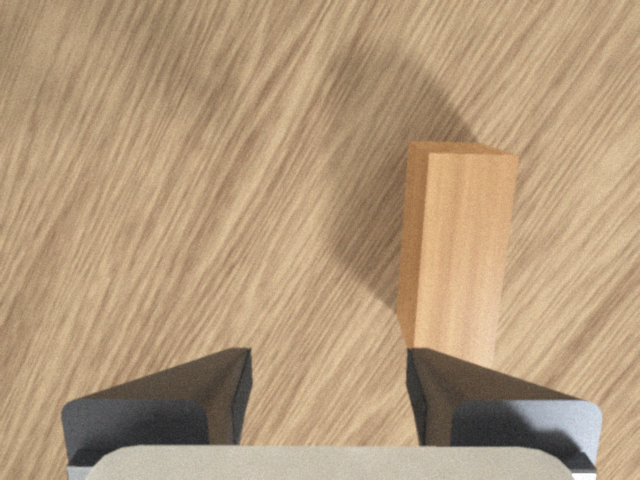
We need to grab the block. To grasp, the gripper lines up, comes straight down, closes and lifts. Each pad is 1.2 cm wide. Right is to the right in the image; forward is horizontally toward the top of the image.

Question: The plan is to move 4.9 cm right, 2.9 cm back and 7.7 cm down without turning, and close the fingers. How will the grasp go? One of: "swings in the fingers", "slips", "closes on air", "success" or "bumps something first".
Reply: success

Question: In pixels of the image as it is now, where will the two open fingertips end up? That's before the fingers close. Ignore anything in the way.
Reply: (386, 338) and (487, 338)

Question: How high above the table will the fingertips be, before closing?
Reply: 1.5 cm

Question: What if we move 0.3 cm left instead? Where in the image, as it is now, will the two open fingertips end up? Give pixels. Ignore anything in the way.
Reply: (241, 365) and (395, 366)

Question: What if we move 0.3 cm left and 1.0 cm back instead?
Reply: (243, 395) and (394, 395)

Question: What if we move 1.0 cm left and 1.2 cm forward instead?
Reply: (216, 330) and (373, 330)

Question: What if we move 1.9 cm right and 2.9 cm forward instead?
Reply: (314, 273) and (477, 273)

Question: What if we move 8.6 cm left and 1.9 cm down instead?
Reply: (7, 335) and (142, 335)

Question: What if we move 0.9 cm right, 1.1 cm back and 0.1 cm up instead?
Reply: (281, 398) and (433, 399)
